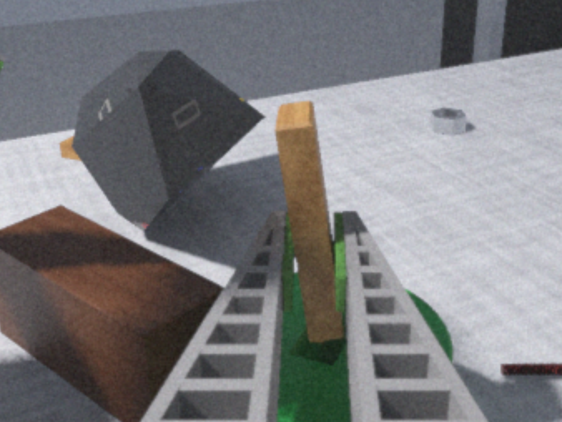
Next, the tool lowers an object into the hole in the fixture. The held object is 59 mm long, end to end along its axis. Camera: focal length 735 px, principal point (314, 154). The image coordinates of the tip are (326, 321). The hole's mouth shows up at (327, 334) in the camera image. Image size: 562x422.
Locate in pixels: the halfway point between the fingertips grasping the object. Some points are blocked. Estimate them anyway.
(314, 227)
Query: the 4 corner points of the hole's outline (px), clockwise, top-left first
(322, 308), (359, 317), (333, 363), (293, 352)
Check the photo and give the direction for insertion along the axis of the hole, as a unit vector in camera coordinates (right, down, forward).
[0.00, 0.92, 0.39]
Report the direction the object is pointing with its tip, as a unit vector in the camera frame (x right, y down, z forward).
[0.14, 0.93, 0.35]
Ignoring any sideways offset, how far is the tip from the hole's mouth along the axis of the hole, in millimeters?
5 mm
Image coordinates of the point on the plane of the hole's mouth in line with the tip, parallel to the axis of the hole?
(326, 336)
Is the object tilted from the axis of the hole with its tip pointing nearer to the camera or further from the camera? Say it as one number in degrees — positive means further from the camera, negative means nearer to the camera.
-2
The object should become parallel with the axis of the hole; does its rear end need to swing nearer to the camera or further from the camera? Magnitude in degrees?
2° nearer
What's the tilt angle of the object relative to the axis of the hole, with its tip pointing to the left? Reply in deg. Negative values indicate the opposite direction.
-8
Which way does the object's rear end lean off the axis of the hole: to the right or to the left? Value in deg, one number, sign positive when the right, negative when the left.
-8
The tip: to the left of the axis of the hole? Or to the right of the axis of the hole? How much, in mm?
0 mm
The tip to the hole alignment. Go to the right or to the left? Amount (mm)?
0 mm
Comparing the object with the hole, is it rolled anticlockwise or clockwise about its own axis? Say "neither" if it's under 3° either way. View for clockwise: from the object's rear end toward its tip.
Anticlockwise
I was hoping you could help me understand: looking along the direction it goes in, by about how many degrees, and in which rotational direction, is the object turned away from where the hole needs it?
22° counterclockwise
